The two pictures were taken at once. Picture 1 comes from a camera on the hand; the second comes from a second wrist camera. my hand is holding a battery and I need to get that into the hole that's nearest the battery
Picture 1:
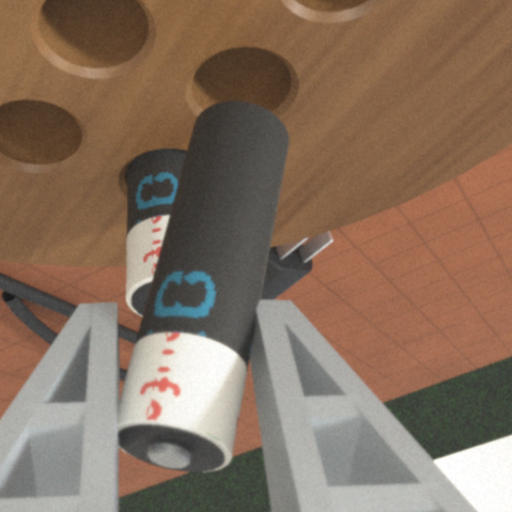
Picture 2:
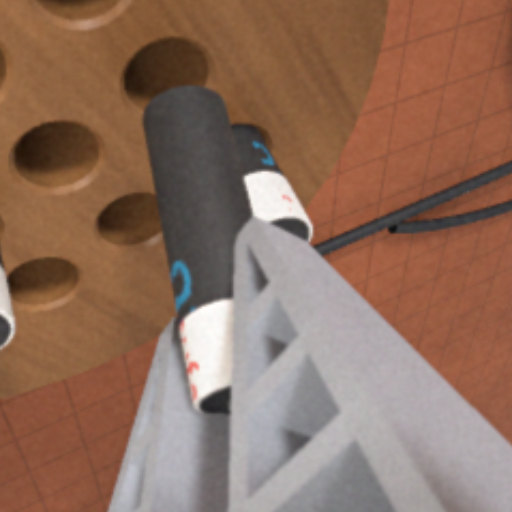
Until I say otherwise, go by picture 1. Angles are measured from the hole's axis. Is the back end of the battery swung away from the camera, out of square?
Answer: No
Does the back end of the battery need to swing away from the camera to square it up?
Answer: Yes
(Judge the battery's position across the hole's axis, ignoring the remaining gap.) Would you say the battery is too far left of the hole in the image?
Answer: Yes
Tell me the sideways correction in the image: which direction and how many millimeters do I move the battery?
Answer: Right, 0.7 mm
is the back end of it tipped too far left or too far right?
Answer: left
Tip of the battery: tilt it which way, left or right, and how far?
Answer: 13° to the left
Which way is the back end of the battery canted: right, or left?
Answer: It's canted left.
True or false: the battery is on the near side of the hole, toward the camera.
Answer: False
